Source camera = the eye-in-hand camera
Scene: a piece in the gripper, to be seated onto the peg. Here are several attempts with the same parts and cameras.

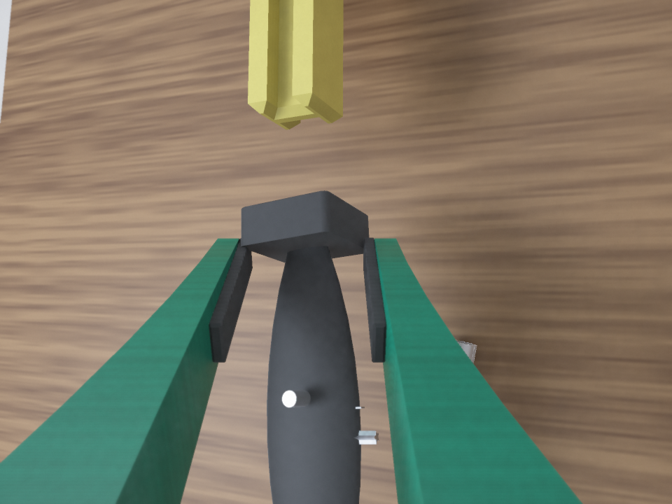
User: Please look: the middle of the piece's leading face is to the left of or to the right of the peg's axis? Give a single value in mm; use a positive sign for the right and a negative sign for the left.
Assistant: 3
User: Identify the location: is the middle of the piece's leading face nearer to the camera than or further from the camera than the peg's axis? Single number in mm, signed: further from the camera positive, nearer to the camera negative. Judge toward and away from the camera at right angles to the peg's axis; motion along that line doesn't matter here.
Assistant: -1
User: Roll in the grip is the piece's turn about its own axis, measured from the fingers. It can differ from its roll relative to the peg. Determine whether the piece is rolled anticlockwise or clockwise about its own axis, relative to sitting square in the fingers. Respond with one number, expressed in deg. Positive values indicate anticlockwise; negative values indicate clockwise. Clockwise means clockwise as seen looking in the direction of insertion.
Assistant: 27
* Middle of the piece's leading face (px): [306, 211]

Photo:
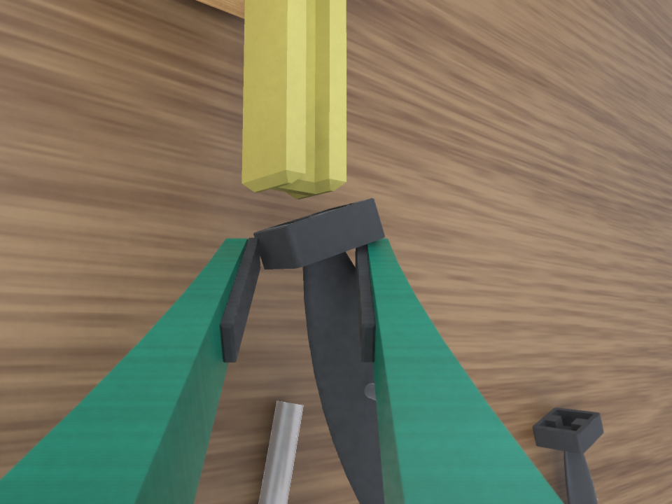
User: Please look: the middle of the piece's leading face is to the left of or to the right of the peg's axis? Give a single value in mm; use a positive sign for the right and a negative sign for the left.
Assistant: 4
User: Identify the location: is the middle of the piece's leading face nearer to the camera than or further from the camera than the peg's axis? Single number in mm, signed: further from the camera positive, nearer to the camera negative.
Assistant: 2
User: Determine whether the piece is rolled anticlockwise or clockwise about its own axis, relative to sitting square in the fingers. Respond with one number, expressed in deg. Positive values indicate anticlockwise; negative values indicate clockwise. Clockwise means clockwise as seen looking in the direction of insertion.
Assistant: -27
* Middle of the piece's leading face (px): [311, 215]

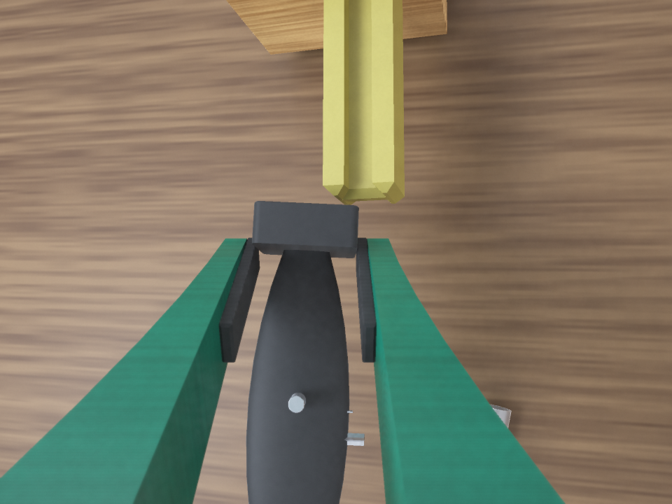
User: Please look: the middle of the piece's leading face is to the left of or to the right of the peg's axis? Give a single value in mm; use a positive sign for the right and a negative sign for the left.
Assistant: -13
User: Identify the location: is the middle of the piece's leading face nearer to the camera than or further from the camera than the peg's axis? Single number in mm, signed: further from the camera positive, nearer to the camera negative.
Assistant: -6
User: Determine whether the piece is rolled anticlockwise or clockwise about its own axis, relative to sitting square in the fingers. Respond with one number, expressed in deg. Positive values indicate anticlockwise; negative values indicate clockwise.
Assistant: 0
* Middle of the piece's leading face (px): [308, 212]
